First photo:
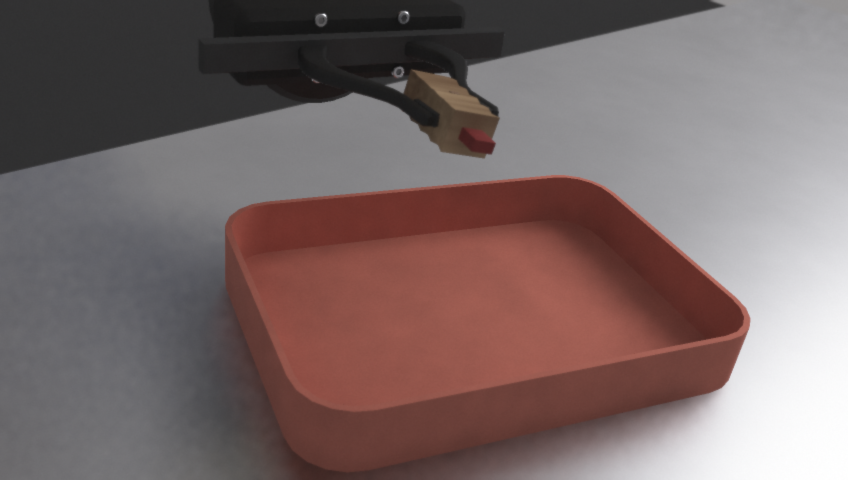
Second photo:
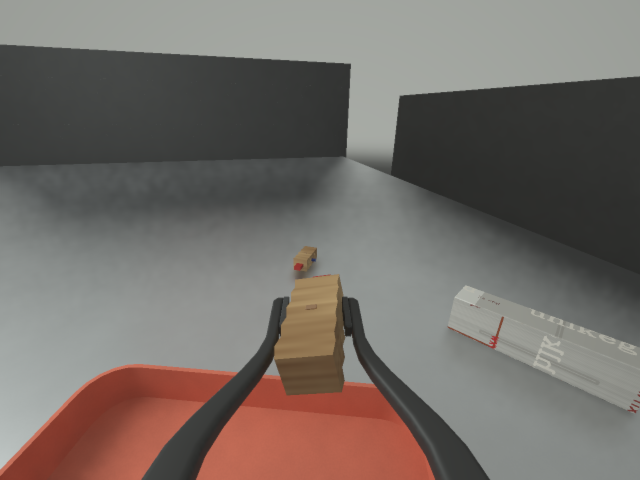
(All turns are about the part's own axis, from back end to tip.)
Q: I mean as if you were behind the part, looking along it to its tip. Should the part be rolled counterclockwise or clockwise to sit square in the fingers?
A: clockwise

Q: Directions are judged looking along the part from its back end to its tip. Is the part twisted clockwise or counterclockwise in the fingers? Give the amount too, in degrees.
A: 11.9 degrees counterclockwise

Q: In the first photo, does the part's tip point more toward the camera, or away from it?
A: toward

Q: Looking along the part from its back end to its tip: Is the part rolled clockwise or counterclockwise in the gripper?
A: counterclockwise
